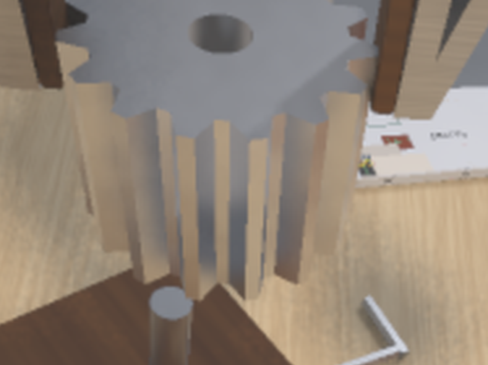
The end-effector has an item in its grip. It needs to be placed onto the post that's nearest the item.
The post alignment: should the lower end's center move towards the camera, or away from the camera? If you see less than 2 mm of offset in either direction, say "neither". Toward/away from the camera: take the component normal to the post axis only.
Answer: neither
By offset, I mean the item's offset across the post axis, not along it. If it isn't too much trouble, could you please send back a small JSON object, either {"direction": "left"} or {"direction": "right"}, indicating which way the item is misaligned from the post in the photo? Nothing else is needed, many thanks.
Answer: {"direction": "right"}
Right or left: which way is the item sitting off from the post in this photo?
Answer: right
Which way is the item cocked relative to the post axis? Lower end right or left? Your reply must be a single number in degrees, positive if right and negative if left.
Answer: 4.7
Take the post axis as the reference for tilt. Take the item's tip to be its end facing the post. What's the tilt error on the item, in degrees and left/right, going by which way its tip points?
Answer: 4.7° right
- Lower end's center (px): (221, 201)
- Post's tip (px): (171, 302)
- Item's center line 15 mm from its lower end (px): (220, 90)
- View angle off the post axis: 40.1°
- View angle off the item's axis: 46.6°
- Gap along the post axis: 19.2 mm
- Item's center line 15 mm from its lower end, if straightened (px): (232, 90)
